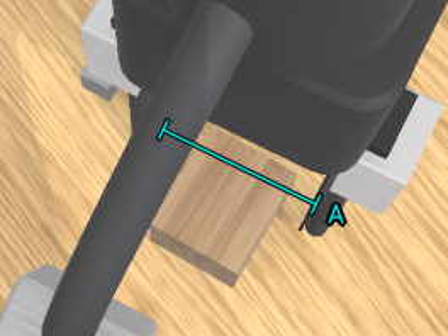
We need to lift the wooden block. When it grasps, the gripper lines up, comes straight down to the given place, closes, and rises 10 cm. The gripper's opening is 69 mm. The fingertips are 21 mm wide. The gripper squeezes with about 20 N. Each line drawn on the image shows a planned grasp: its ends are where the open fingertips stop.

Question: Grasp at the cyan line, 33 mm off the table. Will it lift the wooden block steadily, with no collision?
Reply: No.
